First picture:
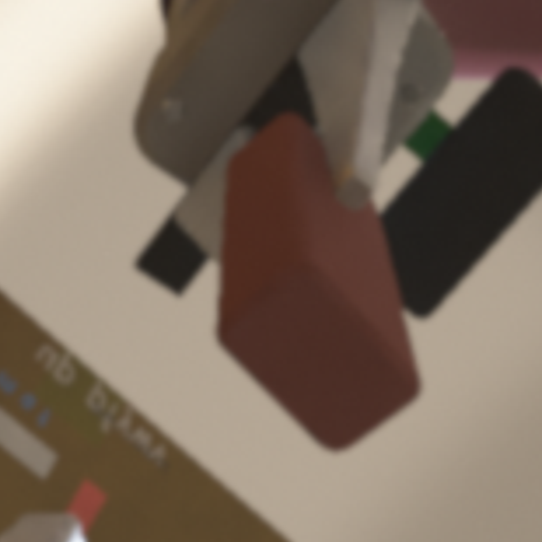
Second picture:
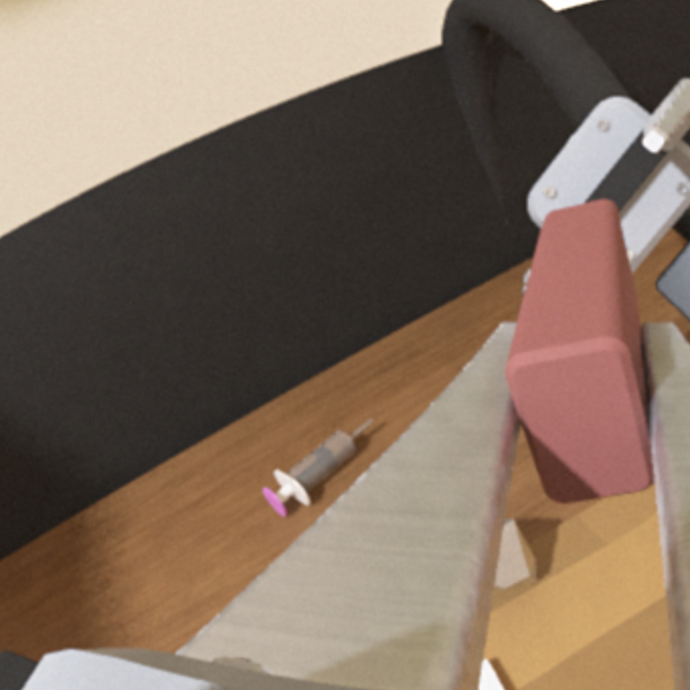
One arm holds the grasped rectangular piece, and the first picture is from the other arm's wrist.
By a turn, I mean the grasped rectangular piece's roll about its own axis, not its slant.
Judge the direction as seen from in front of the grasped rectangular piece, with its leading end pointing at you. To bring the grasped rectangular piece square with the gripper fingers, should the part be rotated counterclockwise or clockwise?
Counterclockwise
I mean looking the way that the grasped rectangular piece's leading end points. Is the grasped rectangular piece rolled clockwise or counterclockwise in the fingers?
Counterclockwise
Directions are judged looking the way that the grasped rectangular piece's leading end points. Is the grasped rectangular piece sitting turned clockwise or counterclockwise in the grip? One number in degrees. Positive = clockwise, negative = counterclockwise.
-13
